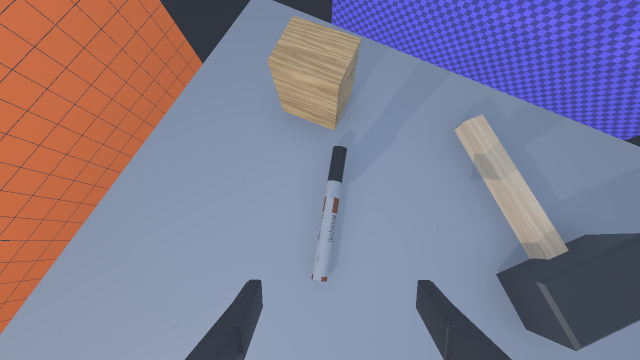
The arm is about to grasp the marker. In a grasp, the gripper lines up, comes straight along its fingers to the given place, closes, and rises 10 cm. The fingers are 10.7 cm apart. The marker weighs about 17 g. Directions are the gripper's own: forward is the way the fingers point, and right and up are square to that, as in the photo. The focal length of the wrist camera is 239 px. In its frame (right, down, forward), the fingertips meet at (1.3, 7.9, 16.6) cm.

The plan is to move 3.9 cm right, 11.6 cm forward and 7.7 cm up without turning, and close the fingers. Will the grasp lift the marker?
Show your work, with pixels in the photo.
Open fingertips: (319, 164) and (416, 163)
Their height above the table: 0.7 cm
Way in: clear.
The fingers overlap it by 1.4 cm from their tips.
Width at the pads: 2.4 cm
Once gripped, the pads press on it head-on.
Weight: about 17 g
Center of mass: (330, 209)
The pads can hold that.
Answer: Yes.
